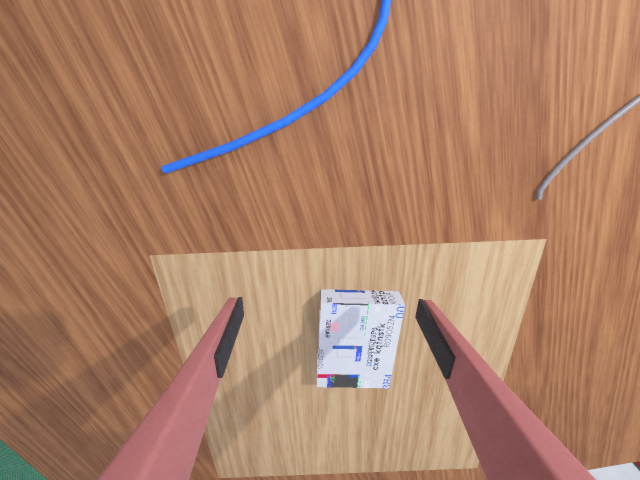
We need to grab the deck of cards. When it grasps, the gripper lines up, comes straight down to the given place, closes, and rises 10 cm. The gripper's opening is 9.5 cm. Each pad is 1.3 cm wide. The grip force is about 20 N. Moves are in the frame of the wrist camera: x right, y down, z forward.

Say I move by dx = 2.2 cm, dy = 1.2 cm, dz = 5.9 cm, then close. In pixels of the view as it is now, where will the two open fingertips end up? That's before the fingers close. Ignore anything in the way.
(293, 304) and (419, 305)

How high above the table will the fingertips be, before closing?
0.7 cm

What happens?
It's held firmly, and lifts cleanly.

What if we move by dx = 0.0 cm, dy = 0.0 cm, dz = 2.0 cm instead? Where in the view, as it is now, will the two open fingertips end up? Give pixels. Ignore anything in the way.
(251, 298) and (406, 300)

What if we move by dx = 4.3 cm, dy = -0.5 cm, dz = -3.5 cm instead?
(322, 313) and (542, 315)
